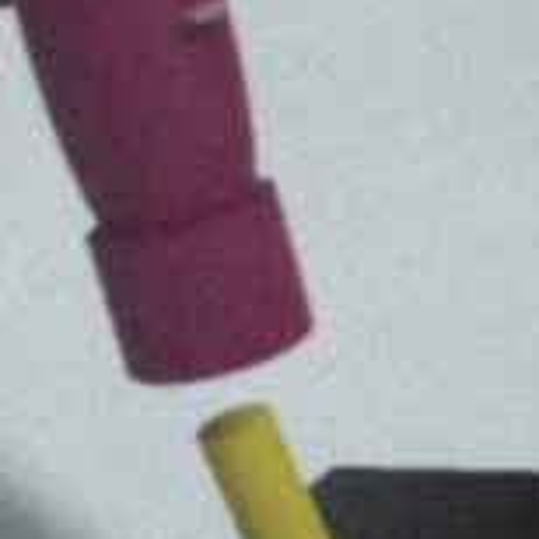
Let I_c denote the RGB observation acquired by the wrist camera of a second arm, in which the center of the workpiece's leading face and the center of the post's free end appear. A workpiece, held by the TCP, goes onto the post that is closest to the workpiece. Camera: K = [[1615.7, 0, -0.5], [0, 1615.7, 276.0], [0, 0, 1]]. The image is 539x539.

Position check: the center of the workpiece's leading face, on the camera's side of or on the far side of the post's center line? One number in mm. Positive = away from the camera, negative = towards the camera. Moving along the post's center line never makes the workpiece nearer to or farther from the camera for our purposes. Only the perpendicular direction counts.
-10.8
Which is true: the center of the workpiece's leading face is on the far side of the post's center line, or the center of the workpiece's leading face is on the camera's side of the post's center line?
Camera's side
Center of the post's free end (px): (232, 421)
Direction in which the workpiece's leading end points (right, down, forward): [0.30, 0.93, 0.20]
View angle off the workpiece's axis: 73.6°
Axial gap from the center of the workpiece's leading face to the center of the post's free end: 12.0 mm
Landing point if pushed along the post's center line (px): (261, 443)
